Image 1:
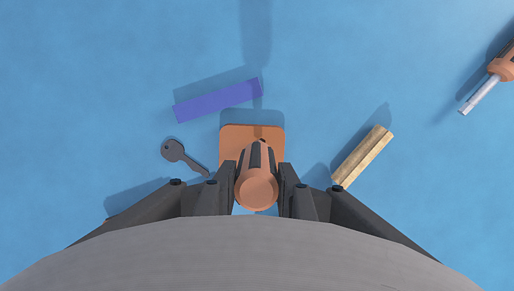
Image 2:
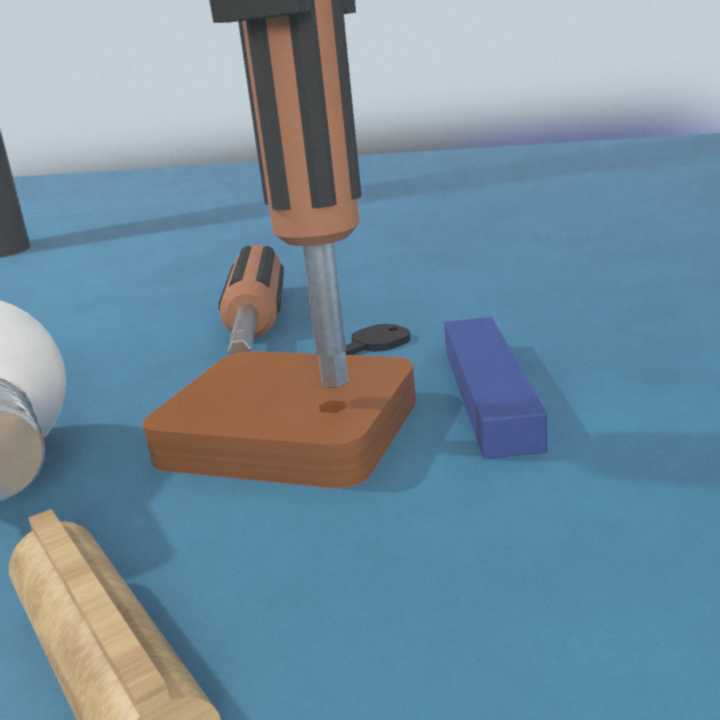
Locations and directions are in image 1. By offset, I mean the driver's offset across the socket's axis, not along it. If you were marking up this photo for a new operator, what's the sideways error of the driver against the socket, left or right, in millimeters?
Left, 3 mm
